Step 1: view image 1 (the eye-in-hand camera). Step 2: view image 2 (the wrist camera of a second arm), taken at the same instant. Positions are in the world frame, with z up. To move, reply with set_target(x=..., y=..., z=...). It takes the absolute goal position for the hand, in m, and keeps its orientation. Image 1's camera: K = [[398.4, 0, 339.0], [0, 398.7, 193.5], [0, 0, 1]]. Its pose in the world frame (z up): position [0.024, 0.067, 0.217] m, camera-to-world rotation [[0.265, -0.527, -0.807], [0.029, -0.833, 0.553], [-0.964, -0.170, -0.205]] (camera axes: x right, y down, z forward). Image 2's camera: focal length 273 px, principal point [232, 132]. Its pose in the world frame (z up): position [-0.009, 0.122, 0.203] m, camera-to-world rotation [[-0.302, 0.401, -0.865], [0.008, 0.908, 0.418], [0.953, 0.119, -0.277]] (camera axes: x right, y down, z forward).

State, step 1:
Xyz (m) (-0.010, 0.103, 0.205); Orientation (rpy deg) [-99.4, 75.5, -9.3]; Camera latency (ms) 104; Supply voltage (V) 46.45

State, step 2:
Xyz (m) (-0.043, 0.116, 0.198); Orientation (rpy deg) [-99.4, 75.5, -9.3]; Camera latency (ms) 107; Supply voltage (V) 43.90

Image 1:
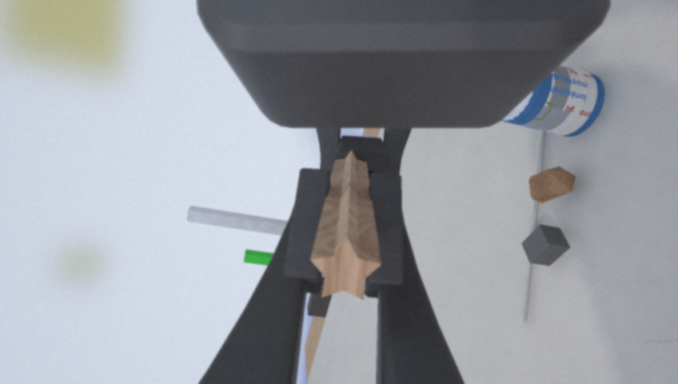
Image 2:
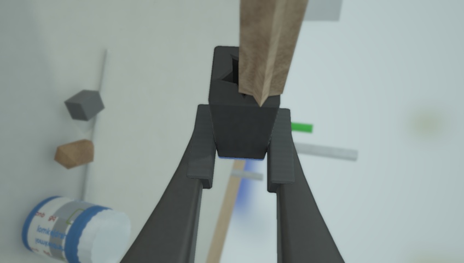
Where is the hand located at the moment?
(-0.043, 0.116, 0.198)

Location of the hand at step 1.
(-0.010, 0.103, 0.205)

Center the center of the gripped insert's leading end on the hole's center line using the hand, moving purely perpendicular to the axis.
set_target(x=-0.045, y=0.114, z=0.194)
